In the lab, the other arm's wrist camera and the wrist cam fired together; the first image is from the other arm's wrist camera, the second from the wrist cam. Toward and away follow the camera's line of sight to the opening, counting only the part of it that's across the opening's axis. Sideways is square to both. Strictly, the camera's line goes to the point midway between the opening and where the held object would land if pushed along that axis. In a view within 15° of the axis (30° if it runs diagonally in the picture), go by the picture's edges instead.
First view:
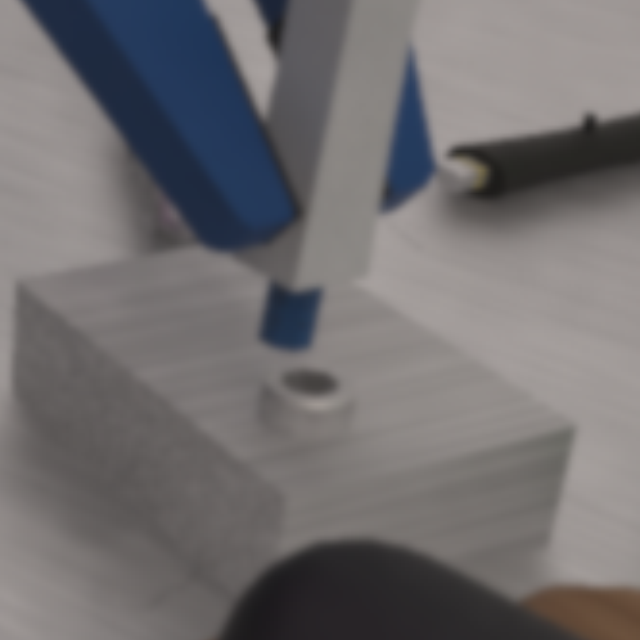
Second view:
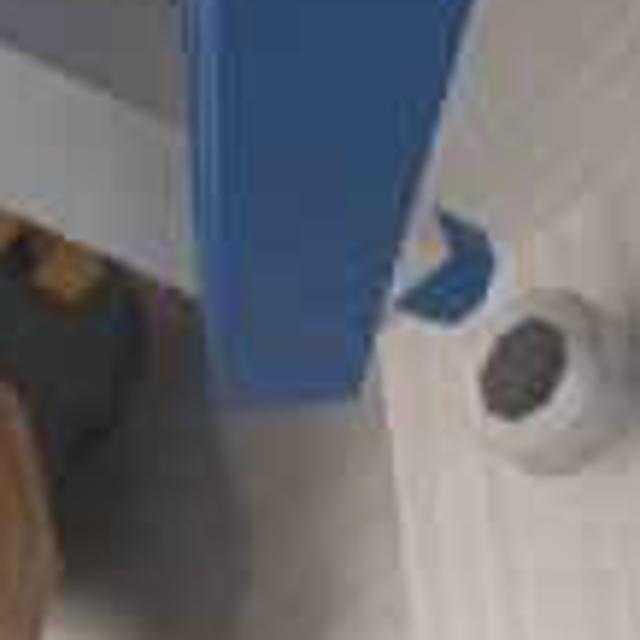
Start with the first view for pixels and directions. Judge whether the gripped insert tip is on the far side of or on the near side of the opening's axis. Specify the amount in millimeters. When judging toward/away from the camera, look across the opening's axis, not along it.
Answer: Near side, 2.2 mm

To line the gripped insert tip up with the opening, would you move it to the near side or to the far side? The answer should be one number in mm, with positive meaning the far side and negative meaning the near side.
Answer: 2.2

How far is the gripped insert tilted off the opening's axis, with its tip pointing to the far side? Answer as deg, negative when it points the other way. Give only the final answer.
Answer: -3

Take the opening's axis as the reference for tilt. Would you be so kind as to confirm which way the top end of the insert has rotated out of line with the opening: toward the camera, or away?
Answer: Away

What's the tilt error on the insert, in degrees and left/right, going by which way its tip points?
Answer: 4° left

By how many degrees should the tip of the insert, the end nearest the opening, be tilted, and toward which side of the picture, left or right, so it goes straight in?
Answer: 4° to the right

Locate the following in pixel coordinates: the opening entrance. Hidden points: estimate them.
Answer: (309, 382)

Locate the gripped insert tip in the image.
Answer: (284, 340)

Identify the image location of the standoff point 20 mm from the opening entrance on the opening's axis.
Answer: (333, 211)

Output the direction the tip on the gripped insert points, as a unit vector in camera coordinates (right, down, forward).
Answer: [-0.11, 0.84, 0.53]

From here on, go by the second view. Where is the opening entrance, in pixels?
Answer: (522, 369)

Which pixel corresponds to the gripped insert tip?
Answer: (456, 277)

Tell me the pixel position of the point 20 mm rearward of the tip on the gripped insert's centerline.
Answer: (207, 160)

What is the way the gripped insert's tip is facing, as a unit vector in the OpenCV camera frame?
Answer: [0.71, 0.18, 0.68]

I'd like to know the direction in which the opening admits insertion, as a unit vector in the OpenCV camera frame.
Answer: [0.72, 0.26, 0.64]

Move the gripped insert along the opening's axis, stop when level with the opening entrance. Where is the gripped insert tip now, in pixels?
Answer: (518, 311)

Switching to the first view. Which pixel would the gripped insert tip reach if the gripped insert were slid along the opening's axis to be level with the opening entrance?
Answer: (278, 387)

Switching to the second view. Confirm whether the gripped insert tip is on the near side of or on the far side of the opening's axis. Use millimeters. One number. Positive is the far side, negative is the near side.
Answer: 2.7
